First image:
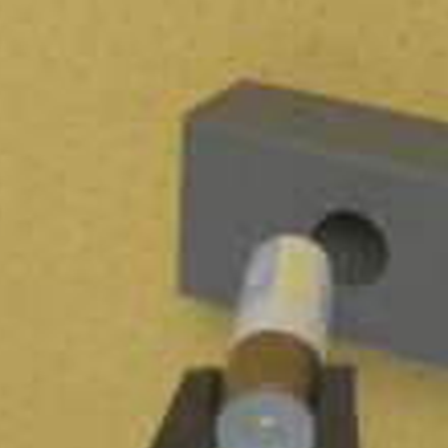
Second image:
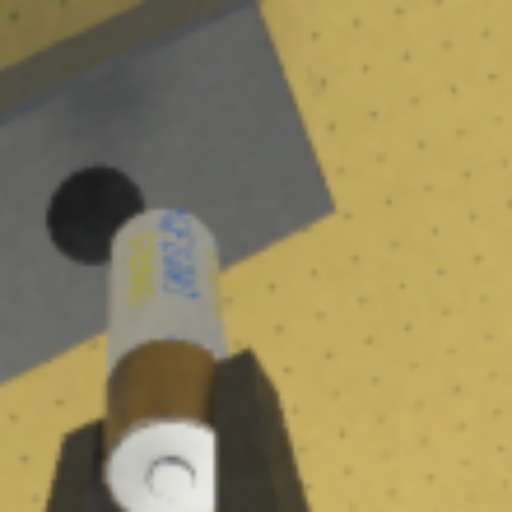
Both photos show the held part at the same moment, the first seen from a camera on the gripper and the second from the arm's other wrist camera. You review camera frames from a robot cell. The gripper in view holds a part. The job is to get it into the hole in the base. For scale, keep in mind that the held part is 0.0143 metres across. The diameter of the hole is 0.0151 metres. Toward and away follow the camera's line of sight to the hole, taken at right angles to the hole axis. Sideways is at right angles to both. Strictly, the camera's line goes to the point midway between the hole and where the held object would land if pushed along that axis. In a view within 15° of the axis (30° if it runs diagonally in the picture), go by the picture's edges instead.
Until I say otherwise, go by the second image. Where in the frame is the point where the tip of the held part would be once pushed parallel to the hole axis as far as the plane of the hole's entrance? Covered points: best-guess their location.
[123, 220]

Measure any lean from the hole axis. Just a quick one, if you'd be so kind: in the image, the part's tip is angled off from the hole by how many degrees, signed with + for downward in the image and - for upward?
-11°

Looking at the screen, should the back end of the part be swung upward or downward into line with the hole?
upward

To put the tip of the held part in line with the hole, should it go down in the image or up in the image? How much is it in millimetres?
1 mm up

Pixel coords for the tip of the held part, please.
[163, 255]

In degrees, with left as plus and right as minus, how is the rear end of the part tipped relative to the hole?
+17°

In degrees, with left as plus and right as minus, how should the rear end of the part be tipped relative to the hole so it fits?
-17°

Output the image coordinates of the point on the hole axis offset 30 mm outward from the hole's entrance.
[159, 274]

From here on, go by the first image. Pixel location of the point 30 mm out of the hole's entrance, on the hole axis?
[281, 321]

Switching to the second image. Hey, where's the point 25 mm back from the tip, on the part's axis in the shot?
[167, 350]

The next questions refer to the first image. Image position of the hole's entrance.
[348, 249]

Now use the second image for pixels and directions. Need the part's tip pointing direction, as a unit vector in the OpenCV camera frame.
[0.06, -0.38, 0.92]

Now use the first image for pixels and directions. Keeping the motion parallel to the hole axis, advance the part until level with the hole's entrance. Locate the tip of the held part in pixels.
[332, 232]

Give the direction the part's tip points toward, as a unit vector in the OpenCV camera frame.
[0.04, -0.42, 0.91]

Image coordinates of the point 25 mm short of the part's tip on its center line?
[279, 344]

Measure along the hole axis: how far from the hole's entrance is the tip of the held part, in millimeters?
19 mm

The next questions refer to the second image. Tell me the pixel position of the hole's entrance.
[96, 215]

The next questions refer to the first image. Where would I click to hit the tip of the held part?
[290, 274]

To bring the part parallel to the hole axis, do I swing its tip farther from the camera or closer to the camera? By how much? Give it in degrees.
14 degrees closer
